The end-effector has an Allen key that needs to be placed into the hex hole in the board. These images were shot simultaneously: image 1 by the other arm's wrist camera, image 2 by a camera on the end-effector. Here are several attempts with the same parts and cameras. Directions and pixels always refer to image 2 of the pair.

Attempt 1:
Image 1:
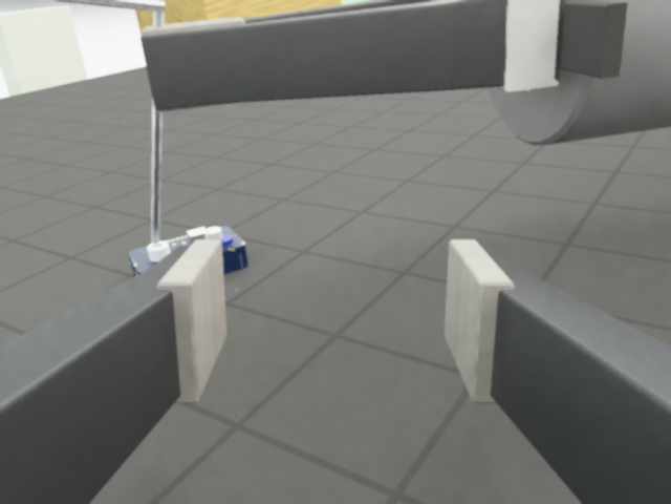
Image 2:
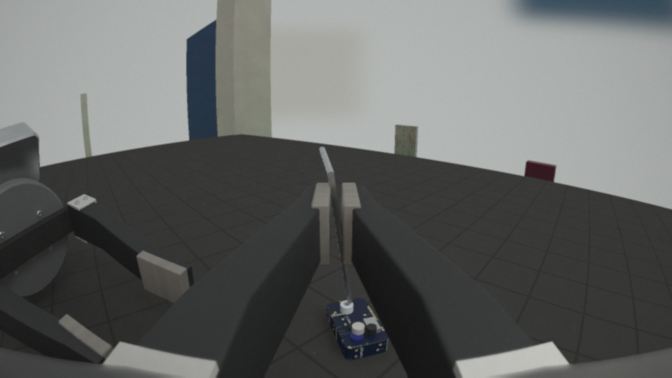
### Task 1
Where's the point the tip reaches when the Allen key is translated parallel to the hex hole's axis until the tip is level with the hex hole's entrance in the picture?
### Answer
[349, 303]

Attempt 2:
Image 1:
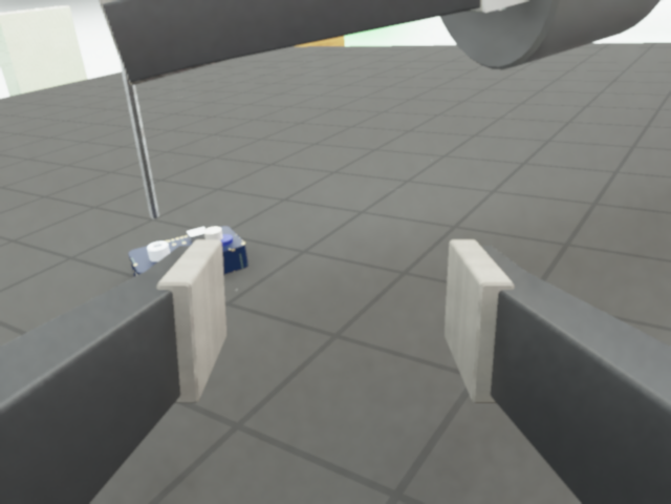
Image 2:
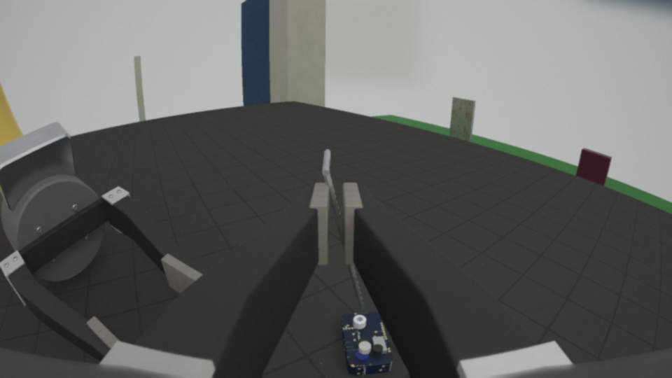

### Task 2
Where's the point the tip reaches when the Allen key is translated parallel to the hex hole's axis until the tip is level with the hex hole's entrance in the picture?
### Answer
[360, 320]
